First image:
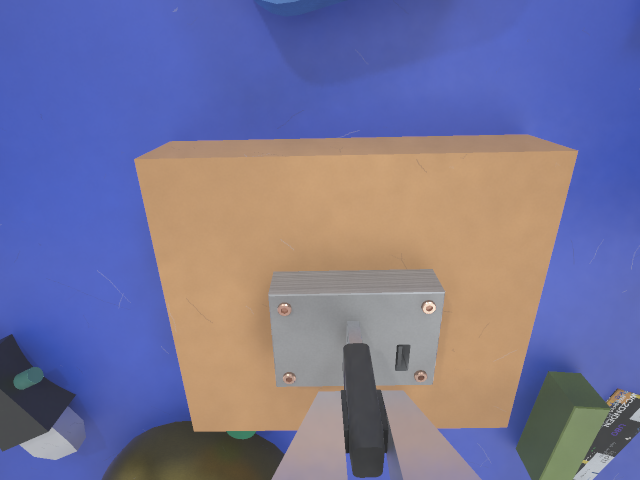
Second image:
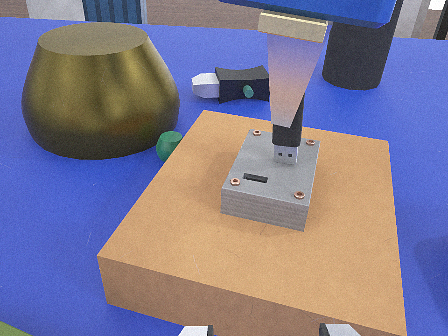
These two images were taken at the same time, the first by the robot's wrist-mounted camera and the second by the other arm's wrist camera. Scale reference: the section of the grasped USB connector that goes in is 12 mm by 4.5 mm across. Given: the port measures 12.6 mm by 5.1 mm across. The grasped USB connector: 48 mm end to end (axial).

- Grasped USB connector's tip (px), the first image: (352, 333)
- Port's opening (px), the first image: (402, 357)
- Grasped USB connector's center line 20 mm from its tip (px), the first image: (357, 377)
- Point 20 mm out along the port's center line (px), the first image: (414, 400)
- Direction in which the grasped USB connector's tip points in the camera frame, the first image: [-0.01, -0.48, 0.88]
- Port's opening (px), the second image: (255, 178)
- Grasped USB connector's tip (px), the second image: (285, 161)
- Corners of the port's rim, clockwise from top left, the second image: (244, 172), (268, 177), (266, 183), (241, 178)
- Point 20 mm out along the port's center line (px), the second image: (258, 144)
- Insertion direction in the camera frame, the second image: [-0.04, 0.81, 0.58]
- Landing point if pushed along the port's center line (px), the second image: (285, 162)
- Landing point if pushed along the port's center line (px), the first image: (352, 332)
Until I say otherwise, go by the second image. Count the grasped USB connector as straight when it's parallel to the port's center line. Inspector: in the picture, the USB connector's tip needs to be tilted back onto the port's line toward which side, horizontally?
Left
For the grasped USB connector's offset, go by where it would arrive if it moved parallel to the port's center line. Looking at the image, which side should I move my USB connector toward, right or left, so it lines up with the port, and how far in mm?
Left, 14.4 mm
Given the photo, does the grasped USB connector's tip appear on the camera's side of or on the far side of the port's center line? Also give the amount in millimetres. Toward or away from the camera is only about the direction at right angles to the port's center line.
17.5 mm to the far side
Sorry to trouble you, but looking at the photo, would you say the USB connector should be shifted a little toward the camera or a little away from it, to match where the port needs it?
toward
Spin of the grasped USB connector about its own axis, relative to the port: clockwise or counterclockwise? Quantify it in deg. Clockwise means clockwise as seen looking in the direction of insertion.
0 degrees
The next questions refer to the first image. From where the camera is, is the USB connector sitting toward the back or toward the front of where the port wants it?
front
